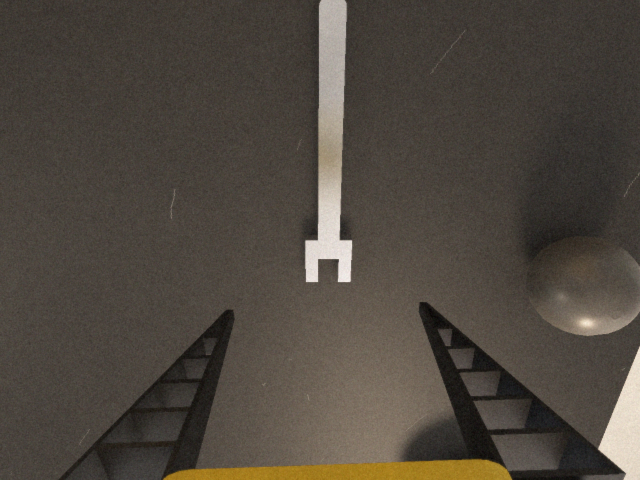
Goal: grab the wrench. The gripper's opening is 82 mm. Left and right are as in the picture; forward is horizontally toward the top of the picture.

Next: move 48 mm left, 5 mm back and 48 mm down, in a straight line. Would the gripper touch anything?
No.

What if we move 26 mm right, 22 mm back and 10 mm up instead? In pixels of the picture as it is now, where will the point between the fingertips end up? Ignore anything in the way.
(383, 363)

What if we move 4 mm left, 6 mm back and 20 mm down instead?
(316, 295)
